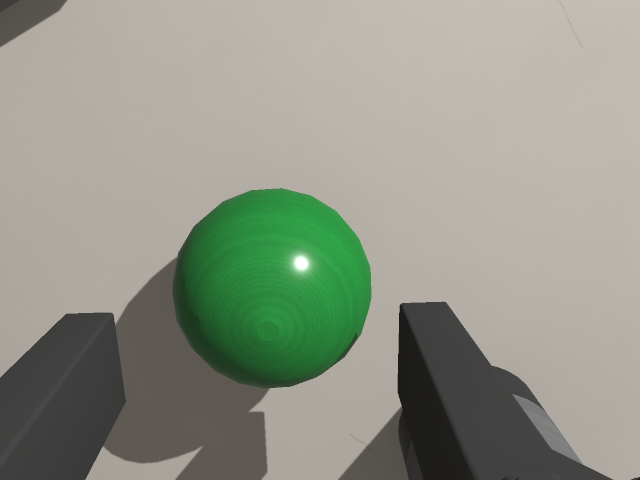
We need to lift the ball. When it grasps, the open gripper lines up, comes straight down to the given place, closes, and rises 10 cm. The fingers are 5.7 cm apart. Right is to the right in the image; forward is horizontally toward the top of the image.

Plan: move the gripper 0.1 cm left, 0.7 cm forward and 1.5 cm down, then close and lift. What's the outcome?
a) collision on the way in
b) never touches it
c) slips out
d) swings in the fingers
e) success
e

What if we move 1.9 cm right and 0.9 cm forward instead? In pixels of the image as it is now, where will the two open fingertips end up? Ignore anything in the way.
(209, 315) and (492, 306)

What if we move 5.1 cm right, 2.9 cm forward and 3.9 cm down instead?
(353, 180) and (572, 174)
